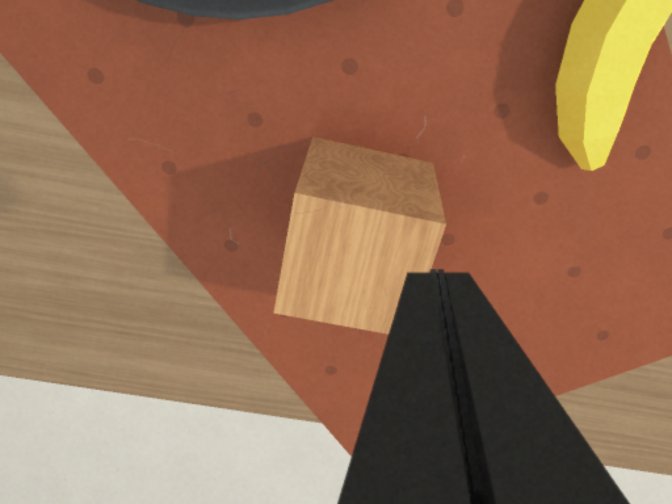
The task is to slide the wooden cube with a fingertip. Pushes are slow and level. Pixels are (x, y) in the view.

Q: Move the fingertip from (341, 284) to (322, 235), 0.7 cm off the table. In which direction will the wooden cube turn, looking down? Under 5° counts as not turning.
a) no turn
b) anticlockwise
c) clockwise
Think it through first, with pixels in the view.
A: In the view, it goes mostly up.
The center of mass is at (358, 233). Projected to the push's height, it's at (360, 209).
The push's line passes left of the center of mass.
Pushing up, left of the center of mass, turns it clockwise.
Answer: c
